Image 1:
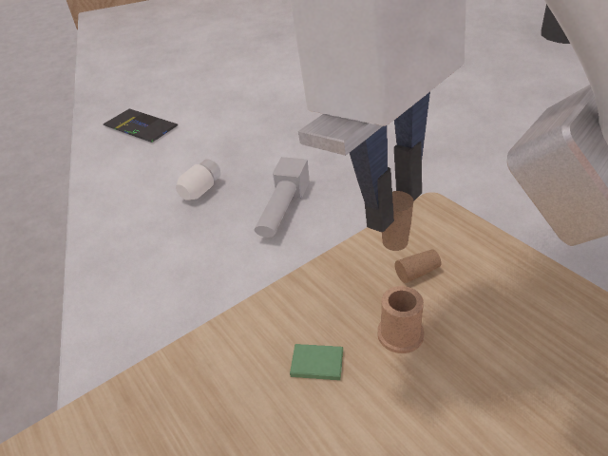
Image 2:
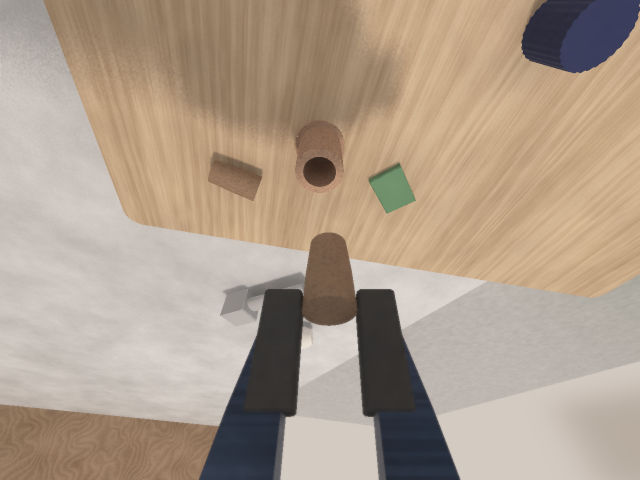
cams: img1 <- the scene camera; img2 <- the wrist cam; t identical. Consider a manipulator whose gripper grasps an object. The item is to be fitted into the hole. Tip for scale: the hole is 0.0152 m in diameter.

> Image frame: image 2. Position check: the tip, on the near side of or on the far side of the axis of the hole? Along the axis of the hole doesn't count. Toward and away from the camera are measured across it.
Far side
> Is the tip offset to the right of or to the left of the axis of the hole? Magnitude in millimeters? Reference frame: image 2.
Right, 3.5 mm
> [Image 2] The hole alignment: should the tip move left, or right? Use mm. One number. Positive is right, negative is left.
-3.5
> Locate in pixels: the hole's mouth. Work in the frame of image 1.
(402, 300)
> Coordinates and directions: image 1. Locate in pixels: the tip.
(395, 242)
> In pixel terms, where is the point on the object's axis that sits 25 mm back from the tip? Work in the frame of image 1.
(396, 202)
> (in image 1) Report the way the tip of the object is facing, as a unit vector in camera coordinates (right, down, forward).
[0.08, 0.75, 0.65]
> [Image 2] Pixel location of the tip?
(328, 245)
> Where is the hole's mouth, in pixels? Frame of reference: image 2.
(319, 172)
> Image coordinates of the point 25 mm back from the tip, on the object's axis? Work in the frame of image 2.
(329, 310)
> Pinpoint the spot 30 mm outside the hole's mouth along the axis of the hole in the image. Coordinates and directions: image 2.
(318, 211)
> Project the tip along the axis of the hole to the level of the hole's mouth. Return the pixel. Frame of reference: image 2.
(327, 179)
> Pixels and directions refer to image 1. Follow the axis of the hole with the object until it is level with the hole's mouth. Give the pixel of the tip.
(392, 301)
